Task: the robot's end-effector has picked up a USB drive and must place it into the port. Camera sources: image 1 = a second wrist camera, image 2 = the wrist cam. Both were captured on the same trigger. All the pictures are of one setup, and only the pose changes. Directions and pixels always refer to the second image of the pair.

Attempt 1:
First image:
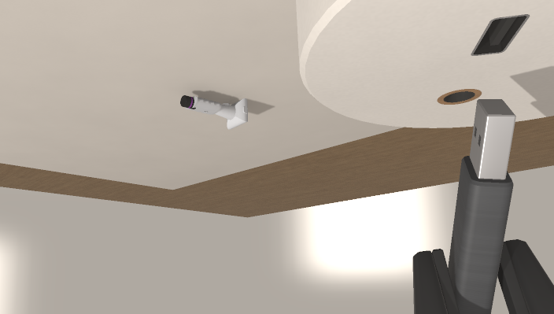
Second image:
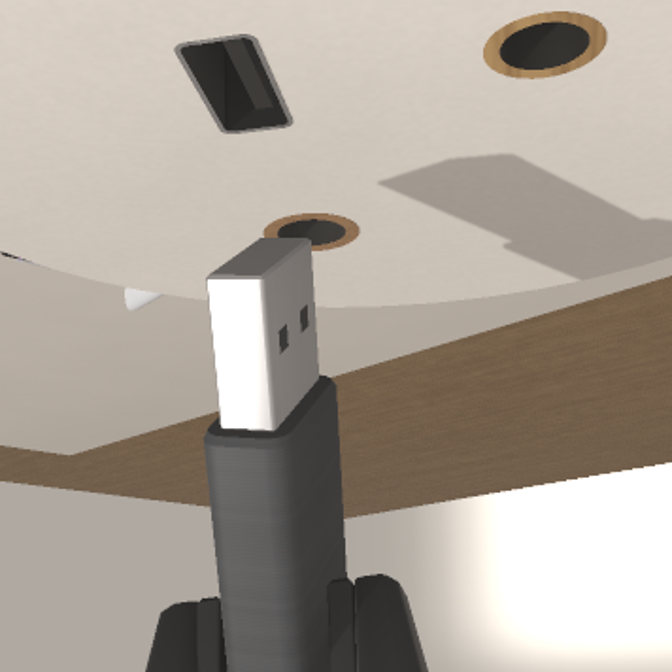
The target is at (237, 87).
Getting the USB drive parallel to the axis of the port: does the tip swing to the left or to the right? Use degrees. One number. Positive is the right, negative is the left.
4

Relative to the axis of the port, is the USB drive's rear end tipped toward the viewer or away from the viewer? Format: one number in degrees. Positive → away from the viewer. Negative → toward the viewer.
35

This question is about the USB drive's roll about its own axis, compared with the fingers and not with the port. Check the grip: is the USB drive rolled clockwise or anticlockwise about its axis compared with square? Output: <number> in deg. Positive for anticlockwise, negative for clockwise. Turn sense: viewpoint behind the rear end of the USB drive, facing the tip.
8

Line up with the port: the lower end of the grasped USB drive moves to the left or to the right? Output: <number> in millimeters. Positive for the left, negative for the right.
2
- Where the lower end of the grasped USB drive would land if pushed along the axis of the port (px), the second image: (258, 127)
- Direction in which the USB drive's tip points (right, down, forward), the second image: [-0.07, -0.92, -0.39]
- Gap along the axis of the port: 11 mm

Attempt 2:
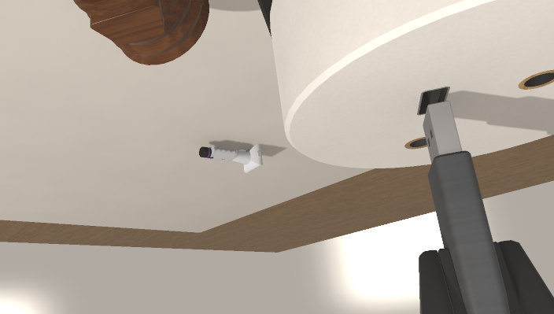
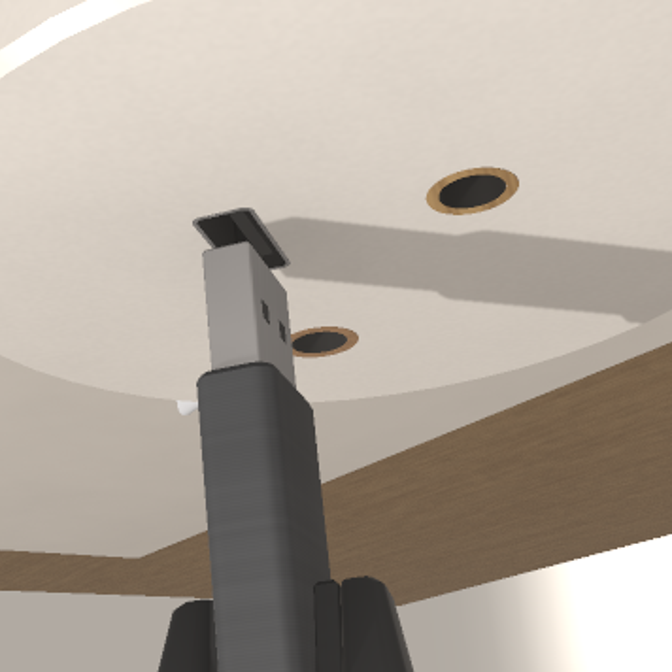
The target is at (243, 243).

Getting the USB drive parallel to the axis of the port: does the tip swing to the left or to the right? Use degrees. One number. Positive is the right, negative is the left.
0

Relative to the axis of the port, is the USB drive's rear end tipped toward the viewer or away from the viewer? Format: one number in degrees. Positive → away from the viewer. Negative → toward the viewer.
0

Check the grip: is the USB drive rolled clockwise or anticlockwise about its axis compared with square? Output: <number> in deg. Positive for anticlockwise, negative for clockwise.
0

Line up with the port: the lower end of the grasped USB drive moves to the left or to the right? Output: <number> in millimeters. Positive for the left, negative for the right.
0
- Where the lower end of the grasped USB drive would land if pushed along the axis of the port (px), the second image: (243, 243)
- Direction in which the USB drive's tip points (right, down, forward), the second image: [-0.09, -0.95, 0.29]
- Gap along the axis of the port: 3 mm

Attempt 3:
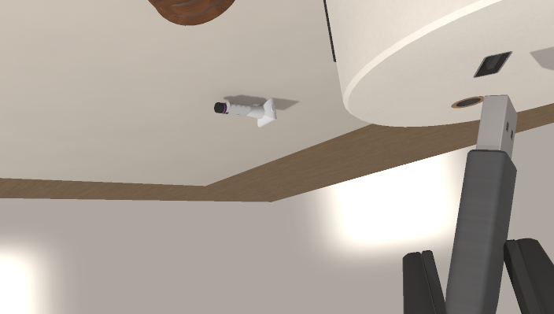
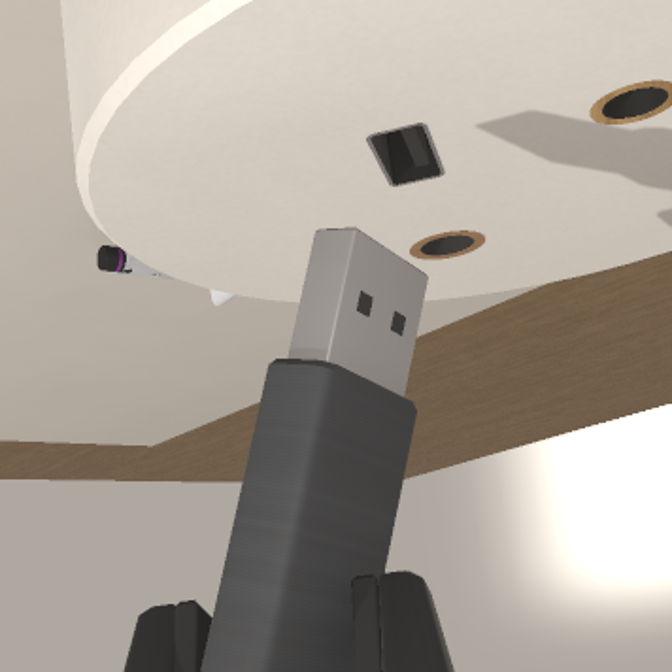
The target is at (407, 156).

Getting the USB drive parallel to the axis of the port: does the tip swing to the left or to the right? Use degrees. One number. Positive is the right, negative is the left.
-19

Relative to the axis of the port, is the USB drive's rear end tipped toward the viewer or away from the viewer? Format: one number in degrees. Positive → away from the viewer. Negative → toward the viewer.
1

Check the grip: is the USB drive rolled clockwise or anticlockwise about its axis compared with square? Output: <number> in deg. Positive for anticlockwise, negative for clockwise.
22

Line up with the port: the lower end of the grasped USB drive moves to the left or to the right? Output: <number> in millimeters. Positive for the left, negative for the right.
-4
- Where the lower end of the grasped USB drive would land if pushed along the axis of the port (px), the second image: (355, 120)
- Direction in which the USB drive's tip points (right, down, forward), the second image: [0.21, -0.97, 0.12]
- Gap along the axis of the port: 13 mm

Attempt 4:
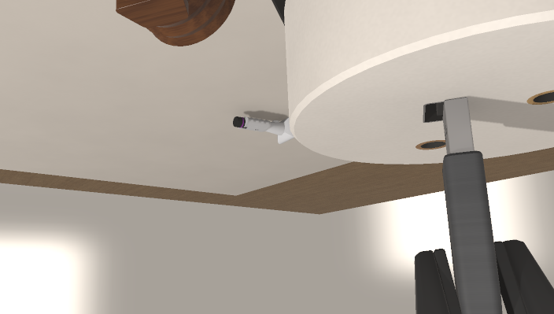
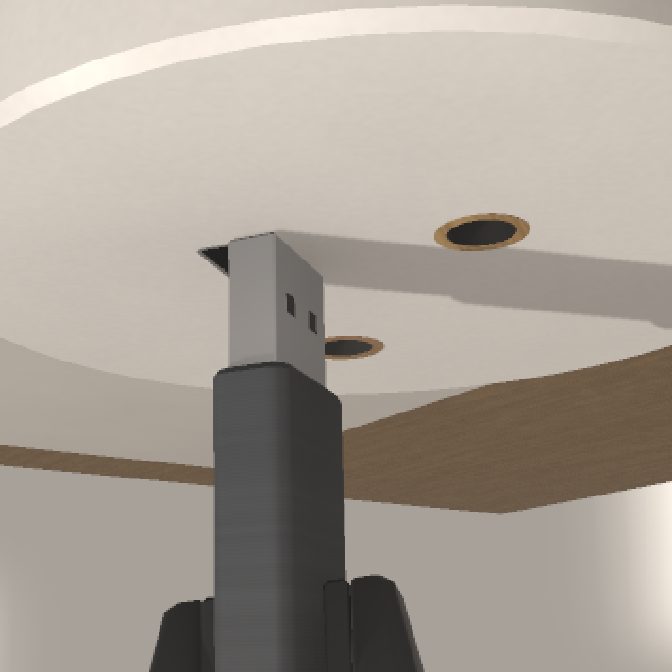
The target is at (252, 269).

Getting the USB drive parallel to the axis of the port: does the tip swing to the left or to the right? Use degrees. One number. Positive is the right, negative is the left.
0

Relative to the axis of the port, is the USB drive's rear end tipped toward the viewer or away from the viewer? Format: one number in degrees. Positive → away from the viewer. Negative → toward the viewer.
0

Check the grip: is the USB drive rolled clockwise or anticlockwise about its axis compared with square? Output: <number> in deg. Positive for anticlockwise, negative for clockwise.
6

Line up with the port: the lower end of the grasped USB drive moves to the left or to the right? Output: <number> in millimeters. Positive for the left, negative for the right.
2
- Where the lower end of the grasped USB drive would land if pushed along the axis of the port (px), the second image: (277, 256)
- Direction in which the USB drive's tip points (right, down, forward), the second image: [-0.02, -0.98, 0.21]
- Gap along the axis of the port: 0 mm

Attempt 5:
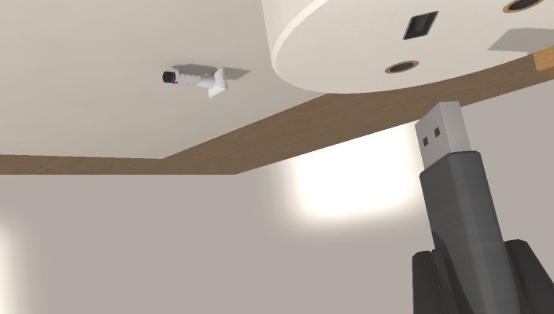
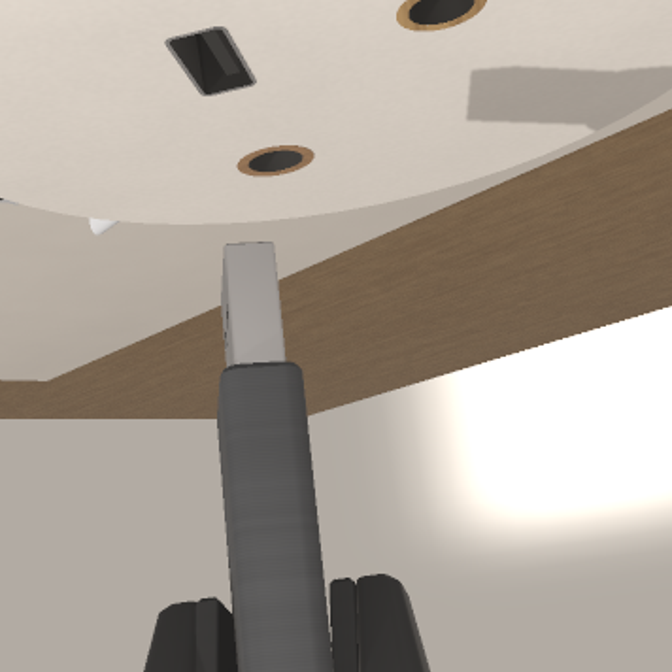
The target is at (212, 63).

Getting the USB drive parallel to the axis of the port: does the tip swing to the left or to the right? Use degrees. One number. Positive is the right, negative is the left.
-3

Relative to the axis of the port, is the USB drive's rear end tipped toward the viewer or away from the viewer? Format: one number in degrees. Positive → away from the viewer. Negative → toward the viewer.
-10

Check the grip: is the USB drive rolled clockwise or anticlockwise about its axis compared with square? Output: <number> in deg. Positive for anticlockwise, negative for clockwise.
-21

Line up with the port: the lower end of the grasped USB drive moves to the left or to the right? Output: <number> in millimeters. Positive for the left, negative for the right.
0
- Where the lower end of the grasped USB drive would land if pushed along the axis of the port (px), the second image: (217, 69)
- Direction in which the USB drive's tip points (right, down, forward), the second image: [-0.09, -0.95, 0.29]
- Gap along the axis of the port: 20 mm

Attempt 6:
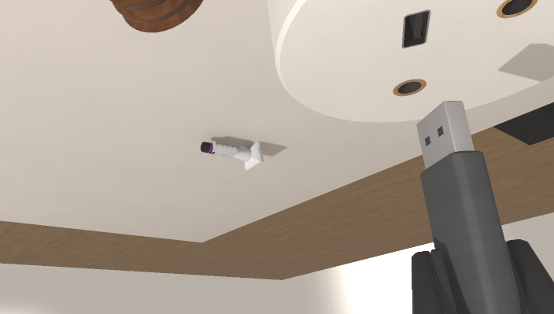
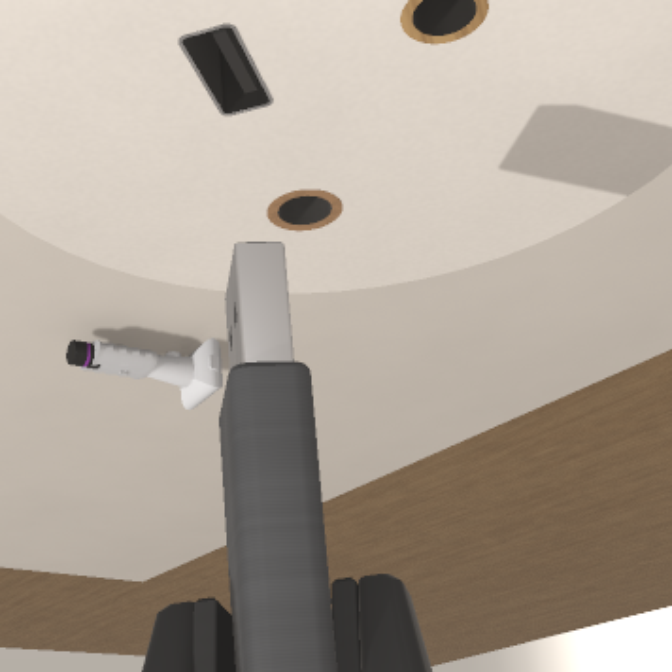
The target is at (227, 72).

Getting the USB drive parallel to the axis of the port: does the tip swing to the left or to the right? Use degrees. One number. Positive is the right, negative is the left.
0

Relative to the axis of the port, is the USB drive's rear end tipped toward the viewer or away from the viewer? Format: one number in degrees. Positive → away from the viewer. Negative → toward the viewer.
3

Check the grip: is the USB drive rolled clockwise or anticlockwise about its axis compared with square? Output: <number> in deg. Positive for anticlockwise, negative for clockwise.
-24

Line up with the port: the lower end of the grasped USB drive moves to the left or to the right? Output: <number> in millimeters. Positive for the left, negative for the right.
1
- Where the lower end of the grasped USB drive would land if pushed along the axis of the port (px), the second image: (238, 80)
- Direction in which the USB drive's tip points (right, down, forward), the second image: [-0.07, -0.95, 0.29]
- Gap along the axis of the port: 22 mm
